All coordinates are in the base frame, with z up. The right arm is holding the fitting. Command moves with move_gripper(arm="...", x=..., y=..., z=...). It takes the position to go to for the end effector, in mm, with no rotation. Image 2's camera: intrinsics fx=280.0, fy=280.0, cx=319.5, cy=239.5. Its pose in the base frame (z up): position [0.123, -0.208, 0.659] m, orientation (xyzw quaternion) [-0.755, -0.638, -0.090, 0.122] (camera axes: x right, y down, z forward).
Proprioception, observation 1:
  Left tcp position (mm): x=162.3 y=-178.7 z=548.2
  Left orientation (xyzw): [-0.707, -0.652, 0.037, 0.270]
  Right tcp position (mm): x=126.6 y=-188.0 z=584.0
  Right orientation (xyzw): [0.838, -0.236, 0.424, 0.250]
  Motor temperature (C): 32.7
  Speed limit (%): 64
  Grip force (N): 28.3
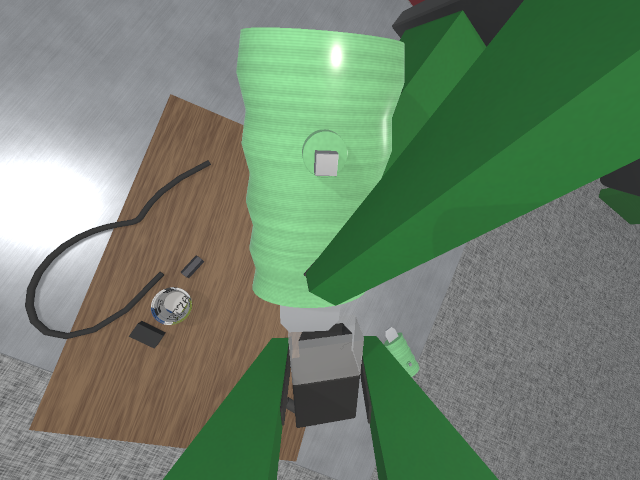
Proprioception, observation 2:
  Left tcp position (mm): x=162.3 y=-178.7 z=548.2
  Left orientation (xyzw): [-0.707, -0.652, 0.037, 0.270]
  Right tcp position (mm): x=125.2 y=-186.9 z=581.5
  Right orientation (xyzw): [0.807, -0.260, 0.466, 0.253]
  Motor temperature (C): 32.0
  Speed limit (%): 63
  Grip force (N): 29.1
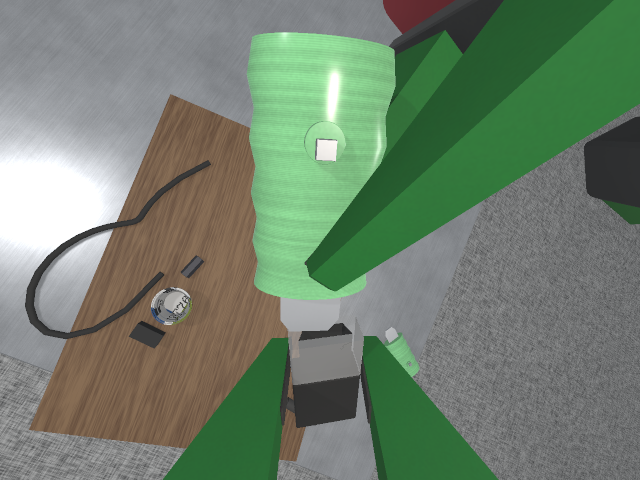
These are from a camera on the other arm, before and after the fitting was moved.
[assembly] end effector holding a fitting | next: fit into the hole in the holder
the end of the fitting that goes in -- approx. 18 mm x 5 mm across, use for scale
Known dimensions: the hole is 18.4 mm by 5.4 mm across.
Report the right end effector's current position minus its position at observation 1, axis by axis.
x=-1.4 y=1.1 z=-2.5
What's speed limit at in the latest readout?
63%
